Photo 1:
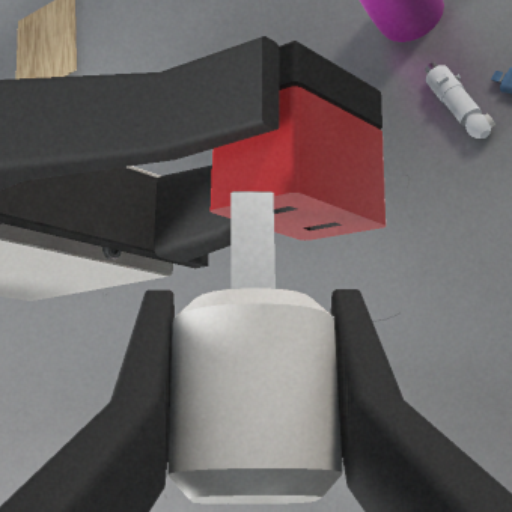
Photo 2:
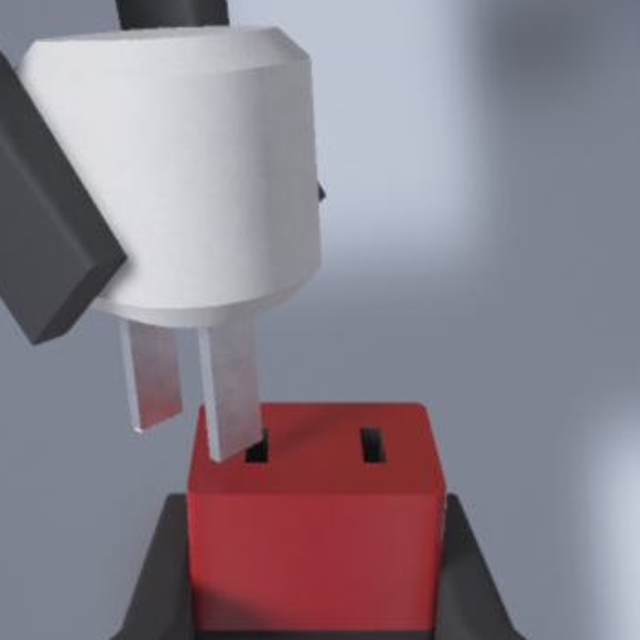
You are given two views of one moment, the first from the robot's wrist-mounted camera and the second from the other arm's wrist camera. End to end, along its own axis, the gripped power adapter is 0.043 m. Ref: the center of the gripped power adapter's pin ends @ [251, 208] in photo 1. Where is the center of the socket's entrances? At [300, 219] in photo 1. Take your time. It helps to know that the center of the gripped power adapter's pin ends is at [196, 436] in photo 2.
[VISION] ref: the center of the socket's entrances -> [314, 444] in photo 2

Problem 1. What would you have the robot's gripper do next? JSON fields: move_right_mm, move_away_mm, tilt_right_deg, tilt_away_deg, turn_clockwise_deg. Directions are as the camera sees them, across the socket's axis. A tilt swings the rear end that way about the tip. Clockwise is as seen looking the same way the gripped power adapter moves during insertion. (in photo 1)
{"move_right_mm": 8.1, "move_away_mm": 10.2, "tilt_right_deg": -2, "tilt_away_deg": 6, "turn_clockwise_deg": -42}
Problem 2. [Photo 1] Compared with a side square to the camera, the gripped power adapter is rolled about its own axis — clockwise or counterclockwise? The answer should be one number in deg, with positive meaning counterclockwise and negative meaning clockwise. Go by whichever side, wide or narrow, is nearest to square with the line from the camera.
-2
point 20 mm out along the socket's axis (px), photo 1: [300, 338]
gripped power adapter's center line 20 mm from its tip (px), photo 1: [252, 333]
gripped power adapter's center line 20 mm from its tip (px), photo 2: [178, 261]
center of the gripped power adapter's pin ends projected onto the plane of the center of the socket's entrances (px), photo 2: [196, 443]
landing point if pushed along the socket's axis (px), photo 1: [251, 202]
